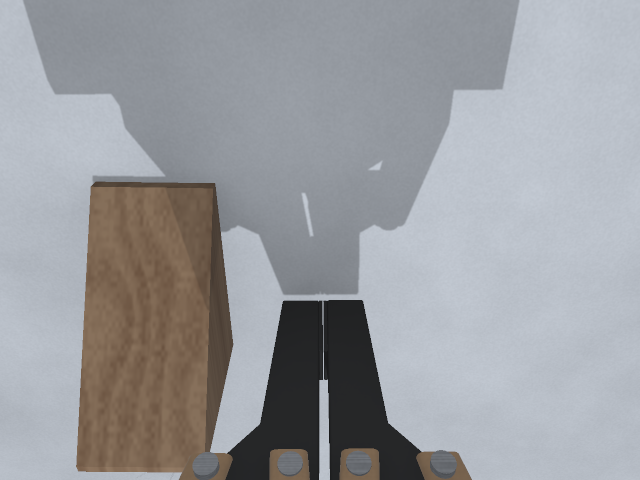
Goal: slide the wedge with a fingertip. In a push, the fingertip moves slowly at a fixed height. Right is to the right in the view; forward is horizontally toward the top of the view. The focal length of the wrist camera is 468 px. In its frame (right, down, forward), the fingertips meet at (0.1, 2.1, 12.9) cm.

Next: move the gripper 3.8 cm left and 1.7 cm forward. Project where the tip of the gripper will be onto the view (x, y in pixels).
(174, 263)

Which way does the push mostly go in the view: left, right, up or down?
left

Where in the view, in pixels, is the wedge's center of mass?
(161, 329)

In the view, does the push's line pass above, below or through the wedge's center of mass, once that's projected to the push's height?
Above it

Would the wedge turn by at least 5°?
Yes

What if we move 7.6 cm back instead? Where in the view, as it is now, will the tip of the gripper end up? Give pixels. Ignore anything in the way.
(322, 475)

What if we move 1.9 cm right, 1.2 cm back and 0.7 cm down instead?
(385, 331)

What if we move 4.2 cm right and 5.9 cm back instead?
(444, 446)

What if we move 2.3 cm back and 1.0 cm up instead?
(322, 399)

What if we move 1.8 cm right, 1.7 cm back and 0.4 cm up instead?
(384, 368)
